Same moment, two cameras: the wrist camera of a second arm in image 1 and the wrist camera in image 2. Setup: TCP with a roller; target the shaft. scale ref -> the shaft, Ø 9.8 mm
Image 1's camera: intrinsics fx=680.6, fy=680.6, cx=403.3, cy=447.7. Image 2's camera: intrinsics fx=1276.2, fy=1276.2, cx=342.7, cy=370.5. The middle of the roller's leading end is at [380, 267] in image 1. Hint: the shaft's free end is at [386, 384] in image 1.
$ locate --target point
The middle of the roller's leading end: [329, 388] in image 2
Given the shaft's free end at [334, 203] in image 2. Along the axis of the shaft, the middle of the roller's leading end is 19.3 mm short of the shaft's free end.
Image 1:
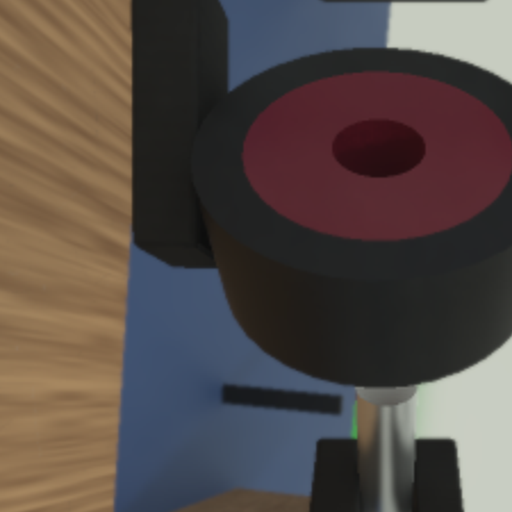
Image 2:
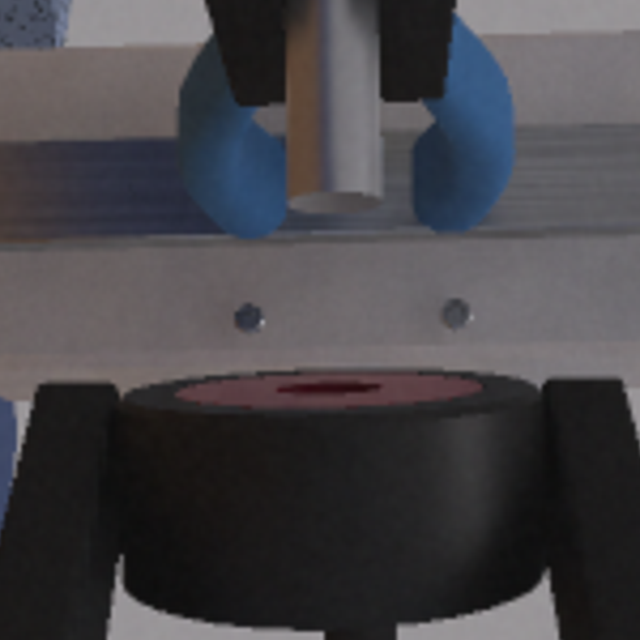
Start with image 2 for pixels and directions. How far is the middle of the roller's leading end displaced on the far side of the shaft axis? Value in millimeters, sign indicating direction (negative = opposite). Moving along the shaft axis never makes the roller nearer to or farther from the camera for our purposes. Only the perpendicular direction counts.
-2.0

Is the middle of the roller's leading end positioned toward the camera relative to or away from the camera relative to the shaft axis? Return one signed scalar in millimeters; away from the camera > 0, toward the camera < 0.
-2.0

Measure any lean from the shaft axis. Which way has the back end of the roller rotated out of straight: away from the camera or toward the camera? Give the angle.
Away from the camera, 12°

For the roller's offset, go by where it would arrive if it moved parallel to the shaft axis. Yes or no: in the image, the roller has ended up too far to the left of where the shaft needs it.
Yes
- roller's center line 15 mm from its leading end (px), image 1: [379, 172]
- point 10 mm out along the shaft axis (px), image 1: [386, 332]
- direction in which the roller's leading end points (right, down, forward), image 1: [-0.02, 0.53, 0.85]
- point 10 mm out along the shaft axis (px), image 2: [336, 299]
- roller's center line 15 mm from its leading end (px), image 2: [332, 536]
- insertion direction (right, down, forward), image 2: [-0.02, -0.99, 0.11]
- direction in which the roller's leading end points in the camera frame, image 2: [-0.02, -1.00, -0.10]
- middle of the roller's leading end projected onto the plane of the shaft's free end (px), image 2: [326, 198]
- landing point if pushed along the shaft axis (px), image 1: [381, 375]

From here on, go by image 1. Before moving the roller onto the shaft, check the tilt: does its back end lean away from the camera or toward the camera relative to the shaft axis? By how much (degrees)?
toward, 12°

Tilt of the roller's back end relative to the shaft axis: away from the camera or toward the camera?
toward
